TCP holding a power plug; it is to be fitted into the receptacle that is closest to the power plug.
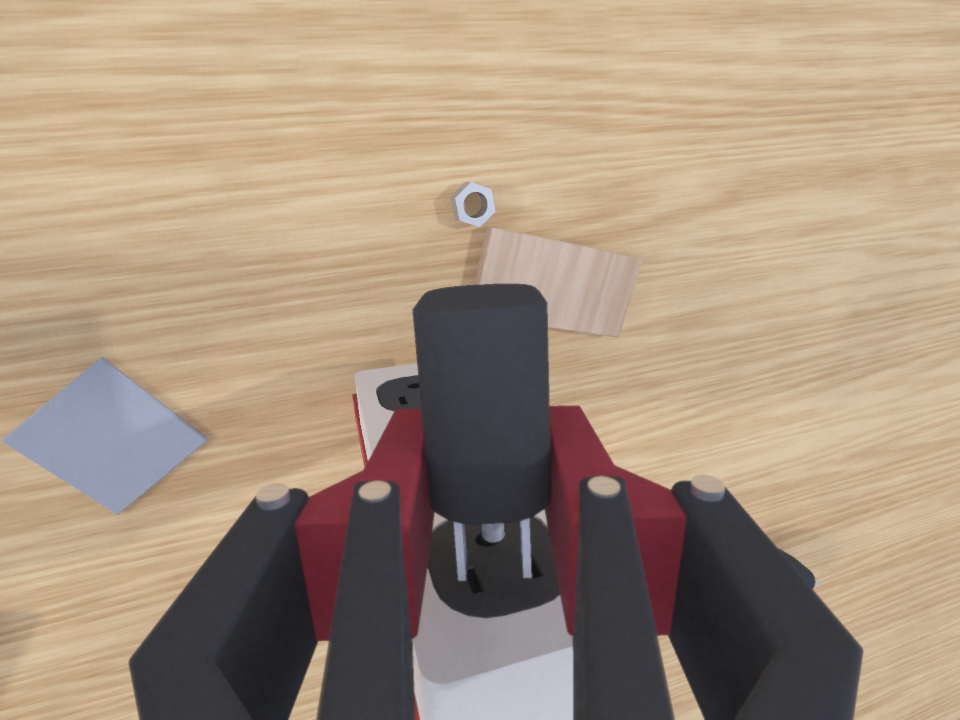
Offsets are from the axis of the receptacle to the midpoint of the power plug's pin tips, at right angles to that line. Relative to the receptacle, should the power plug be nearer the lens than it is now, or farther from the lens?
Farther
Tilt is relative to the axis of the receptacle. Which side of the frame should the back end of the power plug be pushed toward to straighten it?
Right
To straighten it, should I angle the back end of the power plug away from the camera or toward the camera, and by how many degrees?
Toward the camera, 6 degrees
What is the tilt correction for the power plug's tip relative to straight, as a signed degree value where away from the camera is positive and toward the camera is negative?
+6°
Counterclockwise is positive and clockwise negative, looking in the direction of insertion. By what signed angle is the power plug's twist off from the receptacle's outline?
-17°
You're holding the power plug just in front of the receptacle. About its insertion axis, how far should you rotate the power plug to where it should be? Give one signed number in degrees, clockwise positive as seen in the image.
-17°
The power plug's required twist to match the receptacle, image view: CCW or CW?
CCW
